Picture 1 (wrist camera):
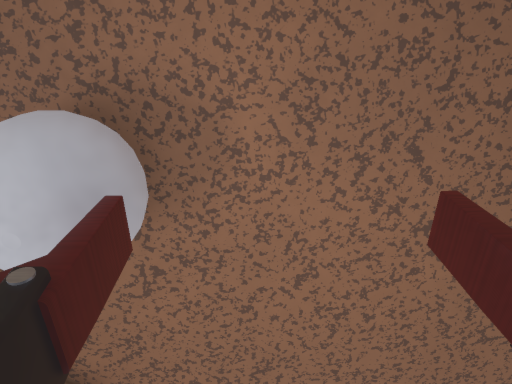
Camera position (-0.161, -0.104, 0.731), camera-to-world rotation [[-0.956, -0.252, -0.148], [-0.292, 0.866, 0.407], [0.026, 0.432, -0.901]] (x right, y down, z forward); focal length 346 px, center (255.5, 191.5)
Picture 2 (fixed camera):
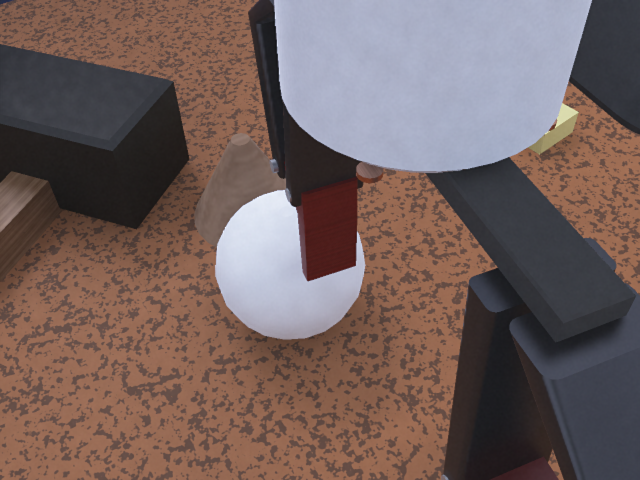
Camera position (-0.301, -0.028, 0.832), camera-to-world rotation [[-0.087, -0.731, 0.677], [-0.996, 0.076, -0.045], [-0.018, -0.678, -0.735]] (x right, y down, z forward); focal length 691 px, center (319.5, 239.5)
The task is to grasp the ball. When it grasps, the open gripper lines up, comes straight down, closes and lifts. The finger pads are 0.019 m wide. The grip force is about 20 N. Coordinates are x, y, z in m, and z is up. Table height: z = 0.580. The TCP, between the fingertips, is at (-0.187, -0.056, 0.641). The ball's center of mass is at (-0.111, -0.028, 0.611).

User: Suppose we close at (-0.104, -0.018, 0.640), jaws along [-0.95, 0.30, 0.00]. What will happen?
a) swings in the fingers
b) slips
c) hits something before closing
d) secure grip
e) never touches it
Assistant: b

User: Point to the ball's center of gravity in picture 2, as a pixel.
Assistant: (290, 264)
